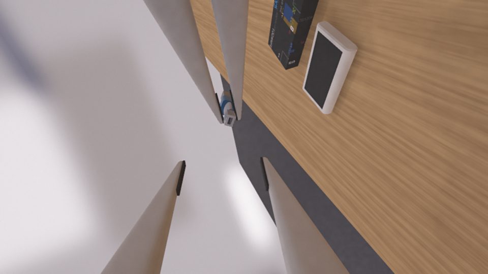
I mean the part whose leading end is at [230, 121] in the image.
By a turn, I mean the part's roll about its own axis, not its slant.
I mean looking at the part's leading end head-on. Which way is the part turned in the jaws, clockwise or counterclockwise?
clockwise
